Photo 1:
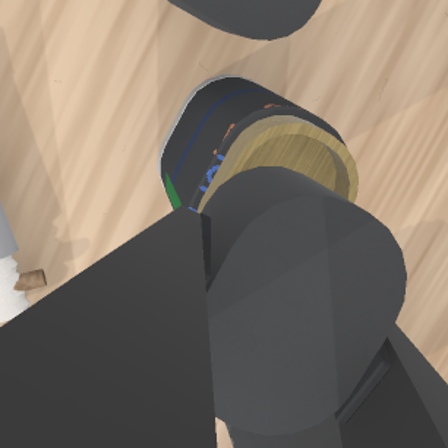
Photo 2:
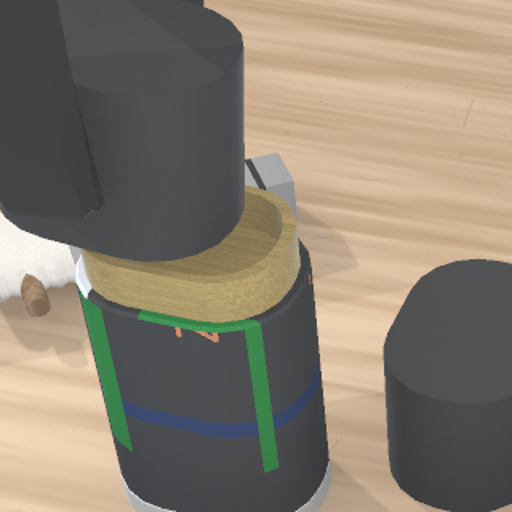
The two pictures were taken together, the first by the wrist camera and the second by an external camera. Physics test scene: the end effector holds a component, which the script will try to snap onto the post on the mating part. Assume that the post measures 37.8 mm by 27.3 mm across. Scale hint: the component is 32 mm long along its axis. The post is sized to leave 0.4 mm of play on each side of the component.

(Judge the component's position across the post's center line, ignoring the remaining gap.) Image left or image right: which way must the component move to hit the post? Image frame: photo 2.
Image right
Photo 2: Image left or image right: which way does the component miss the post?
Image left
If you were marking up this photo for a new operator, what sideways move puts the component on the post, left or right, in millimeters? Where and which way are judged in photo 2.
Right, 10 mm
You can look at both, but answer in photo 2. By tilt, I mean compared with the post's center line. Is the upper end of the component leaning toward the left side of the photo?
No
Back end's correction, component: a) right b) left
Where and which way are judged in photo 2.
b
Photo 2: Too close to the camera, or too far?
Too far.
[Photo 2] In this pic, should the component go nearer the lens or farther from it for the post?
Nearer
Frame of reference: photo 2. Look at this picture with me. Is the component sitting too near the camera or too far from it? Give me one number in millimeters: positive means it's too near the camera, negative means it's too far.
-6 mm
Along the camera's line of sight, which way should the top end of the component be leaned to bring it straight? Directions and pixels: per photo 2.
Toward the camera
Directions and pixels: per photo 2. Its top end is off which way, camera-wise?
Away from the camera.
